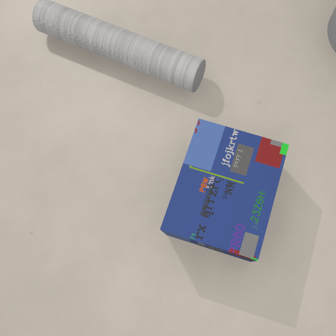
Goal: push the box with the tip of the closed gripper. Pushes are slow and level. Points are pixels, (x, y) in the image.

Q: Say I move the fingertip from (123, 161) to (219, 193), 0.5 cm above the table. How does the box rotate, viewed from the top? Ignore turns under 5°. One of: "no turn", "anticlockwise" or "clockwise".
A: no turn
